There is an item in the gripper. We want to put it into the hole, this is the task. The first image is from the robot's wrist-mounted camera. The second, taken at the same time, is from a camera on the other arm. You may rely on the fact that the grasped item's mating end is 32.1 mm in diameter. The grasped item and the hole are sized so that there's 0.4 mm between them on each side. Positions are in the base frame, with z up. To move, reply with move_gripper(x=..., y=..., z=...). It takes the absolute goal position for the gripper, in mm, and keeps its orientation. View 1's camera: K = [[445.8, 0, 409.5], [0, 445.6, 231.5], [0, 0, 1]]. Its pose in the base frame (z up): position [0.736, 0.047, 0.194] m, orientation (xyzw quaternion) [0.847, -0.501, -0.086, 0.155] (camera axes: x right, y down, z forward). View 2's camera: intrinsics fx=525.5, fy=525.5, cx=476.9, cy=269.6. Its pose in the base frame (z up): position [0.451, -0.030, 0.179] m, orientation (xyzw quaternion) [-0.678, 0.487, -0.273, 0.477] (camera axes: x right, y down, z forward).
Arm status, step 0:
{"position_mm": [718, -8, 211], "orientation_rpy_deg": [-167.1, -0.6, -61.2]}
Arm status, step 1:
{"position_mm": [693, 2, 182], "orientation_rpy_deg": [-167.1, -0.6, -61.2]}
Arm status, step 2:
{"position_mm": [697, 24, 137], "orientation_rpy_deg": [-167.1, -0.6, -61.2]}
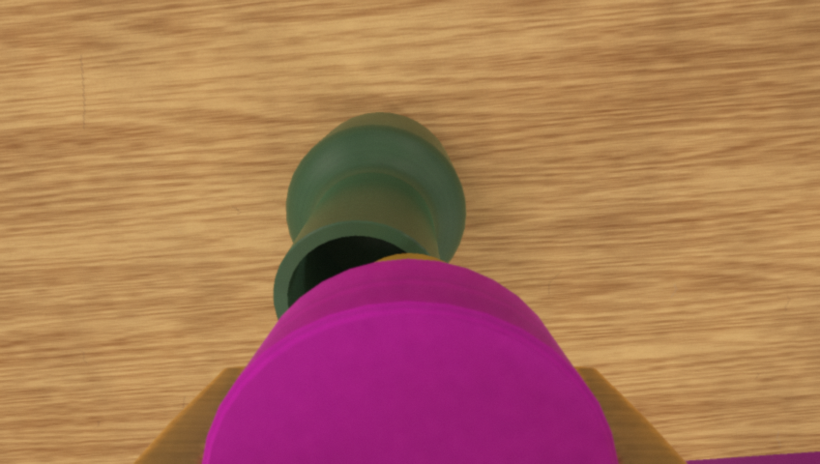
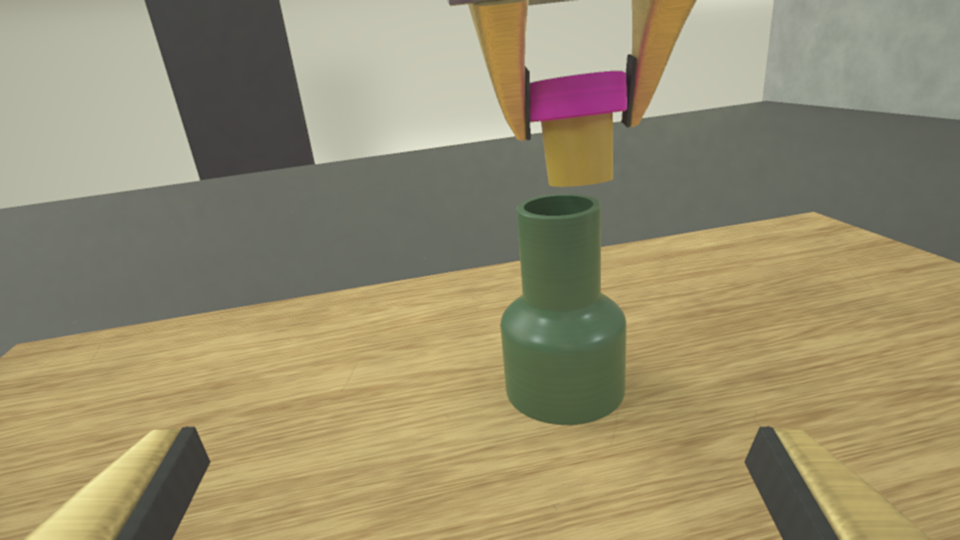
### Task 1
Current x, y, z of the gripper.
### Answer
[697, 24, 137]

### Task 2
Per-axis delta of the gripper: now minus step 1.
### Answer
[4, 22, -45]
